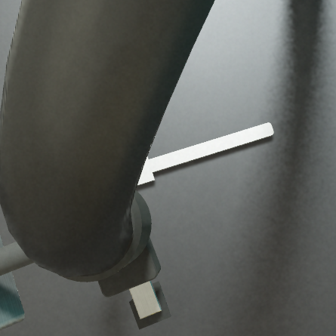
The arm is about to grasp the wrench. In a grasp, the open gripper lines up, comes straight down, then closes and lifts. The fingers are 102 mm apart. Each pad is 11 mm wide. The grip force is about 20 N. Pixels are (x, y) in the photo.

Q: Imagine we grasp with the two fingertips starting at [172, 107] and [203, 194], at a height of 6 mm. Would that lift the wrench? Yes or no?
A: Yes
